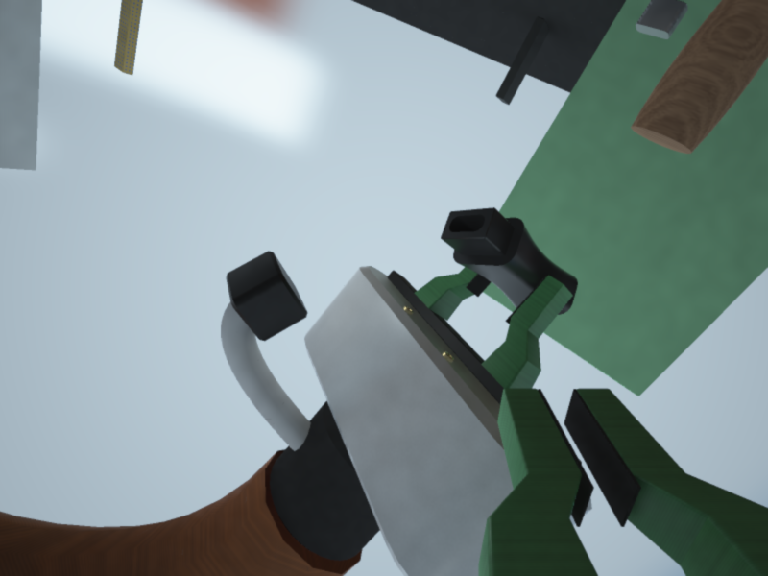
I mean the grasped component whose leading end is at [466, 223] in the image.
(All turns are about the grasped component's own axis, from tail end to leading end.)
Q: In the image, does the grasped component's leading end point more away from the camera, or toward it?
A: toward
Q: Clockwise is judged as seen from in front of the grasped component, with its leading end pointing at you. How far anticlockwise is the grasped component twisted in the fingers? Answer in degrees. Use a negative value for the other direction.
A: +26
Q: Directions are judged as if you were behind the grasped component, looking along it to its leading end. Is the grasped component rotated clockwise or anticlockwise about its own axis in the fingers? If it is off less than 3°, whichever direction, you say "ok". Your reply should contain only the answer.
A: clockwise
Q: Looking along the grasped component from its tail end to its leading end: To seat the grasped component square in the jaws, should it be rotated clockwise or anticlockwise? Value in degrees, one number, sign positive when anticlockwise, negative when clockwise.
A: +26
